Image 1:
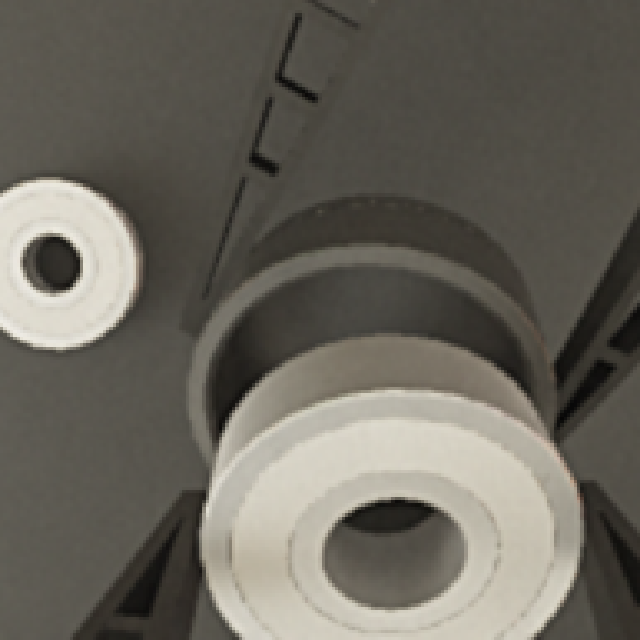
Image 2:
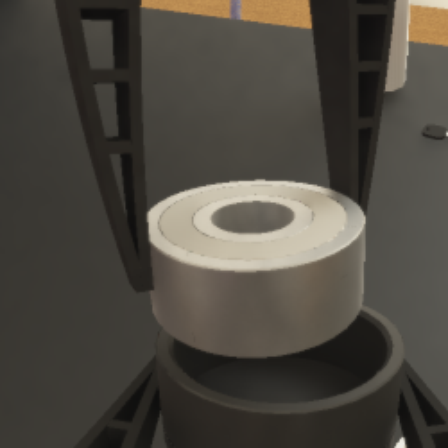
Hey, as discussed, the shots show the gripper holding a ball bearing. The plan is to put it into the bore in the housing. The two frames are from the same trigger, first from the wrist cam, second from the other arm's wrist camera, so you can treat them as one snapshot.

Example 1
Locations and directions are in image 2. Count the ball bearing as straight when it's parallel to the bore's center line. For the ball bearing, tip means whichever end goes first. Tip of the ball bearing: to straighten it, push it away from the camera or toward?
Toward
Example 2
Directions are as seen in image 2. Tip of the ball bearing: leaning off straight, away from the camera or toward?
Away
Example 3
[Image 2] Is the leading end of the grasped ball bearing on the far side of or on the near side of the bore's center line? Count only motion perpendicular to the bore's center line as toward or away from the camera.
far side
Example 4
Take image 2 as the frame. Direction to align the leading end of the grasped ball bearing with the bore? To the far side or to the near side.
near side
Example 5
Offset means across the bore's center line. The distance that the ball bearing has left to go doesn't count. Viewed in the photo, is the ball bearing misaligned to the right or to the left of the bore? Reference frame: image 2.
Left
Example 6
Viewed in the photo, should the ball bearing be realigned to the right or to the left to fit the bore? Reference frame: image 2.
Right
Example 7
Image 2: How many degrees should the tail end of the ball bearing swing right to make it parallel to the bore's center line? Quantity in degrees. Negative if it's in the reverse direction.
2.7
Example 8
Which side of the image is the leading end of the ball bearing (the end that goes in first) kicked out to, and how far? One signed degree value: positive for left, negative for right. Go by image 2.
-2.7°
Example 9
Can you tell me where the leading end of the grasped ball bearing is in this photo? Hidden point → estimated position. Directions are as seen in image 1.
(384, 483)
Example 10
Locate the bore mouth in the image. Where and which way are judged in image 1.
(370, 414)
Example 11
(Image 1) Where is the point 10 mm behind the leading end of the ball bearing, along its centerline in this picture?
(389, 520)
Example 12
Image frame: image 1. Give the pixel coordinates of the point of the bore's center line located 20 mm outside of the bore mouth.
(362, 490)
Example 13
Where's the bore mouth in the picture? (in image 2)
(280, 339)
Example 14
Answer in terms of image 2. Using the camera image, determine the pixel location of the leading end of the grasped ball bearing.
(257, 294)
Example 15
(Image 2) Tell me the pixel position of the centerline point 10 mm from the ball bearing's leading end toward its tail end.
(254, 254)
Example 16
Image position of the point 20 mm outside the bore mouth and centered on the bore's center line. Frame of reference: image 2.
(281, 254)
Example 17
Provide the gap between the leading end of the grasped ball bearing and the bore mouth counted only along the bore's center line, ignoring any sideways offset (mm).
9
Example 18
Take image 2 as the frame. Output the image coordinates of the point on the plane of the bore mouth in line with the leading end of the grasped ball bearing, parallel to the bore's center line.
(257, 328)
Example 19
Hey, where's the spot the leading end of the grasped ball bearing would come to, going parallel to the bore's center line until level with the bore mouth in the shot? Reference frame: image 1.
(386, 451)
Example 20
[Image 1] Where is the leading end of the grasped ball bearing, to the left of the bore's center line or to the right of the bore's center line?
right
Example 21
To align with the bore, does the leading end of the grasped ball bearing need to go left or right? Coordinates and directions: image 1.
left
